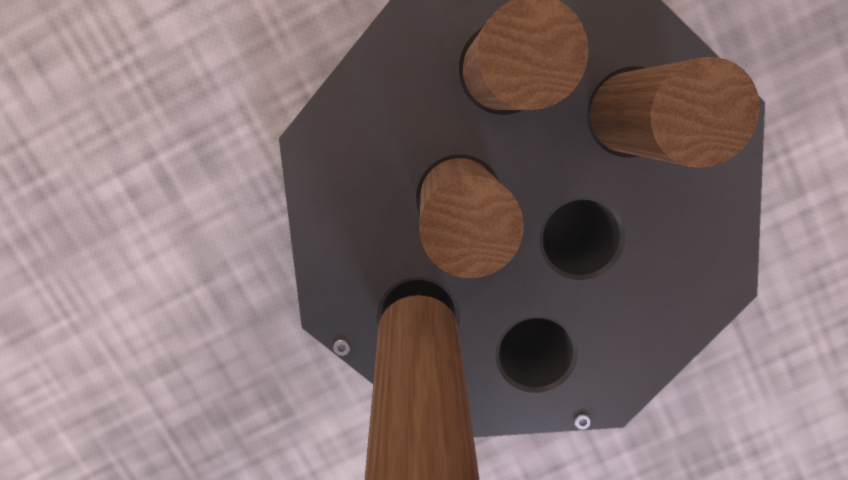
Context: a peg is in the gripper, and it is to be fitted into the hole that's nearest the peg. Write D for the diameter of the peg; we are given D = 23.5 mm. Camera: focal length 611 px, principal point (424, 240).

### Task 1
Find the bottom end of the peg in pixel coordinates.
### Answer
(418, 331)

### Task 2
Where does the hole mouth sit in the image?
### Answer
(418, 317)

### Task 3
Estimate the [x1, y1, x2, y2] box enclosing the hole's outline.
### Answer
[380, 281, 455, 352]

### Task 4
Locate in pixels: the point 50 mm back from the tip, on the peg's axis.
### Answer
(421, 449)

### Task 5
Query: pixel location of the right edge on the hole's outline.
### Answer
(456, 318)

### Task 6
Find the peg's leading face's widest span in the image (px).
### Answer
80 px

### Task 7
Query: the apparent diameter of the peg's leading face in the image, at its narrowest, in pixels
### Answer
69 px

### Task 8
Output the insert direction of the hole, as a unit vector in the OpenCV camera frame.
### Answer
[0.00, -0.21, 0.98]

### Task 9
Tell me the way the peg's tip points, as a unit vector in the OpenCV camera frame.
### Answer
[-0.02, -0.38, 0.93]

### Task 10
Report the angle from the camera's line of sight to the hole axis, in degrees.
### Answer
19.1°

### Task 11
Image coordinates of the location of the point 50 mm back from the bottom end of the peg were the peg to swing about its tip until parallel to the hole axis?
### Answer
(416, 413)

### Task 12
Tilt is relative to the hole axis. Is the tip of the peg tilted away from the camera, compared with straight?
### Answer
No

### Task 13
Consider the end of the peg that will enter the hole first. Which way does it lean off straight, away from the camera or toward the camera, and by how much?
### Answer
Toward the camera, 10.3°

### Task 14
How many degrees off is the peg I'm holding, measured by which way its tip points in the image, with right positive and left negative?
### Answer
-1.5°

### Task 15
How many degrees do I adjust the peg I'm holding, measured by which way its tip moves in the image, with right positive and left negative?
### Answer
1.5°
